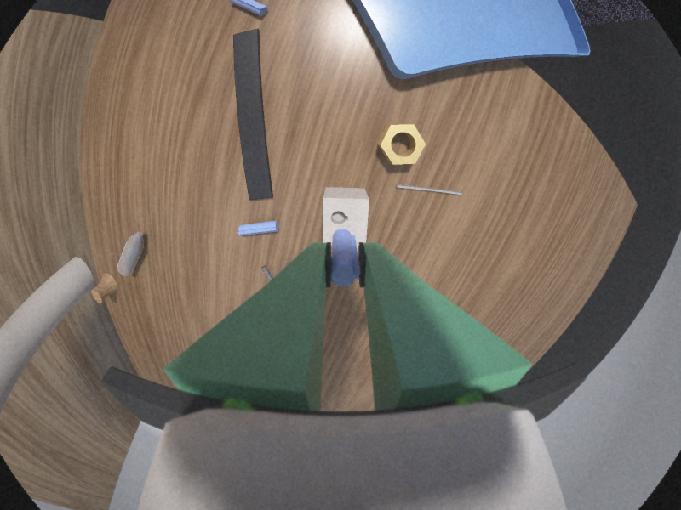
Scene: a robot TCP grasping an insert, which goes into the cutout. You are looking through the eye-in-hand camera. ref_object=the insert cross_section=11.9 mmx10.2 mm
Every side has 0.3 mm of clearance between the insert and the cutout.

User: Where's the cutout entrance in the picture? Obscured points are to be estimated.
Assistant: [338, 218]

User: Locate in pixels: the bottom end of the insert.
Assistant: [342, 237]

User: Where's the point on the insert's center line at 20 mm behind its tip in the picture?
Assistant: [342, 255]

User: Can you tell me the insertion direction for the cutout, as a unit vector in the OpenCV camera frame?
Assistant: [0.00, -0.48, 0.88]

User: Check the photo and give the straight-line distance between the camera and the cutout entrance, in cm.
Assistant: 18.7 cm

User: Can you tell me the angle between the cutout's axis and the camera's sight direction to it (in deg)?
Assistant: 20

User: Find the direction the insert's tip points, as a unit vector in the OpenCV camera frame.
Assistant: [0.00, -0.47, 0.89]

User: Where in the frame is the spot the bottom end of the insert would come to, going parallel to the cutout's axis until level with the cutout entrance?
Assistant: [341, 205]

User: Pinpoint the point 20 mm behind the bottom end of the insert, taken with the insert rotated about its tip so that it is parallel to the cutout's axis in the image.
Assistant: [342, 255]

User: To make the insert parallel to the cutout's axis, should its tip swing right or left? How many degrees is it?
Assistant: 0°

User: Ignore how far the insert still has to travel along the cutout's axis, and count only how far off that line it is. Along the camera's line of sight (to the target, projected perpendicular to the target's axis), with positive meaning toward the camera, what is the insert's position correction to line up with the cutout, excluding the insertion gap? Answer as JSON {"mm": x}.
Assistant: {"mm": -11}

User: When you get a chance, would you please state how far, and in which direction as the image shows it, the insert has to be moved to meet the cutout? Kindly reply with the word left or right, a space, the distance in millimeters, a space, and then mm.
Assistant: left 2 mm

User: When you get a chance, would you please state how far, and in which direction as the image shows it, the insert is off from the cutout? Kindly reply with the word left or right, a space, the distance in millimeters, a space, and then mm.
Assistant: right 2 mm

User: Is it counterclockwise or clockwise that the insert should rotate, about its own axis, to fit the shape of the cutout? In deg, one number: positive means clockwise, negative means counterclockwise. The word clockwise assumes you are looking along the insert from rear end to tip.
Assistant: 1

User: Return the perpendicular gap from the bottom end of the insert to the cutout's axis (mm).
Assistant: 11
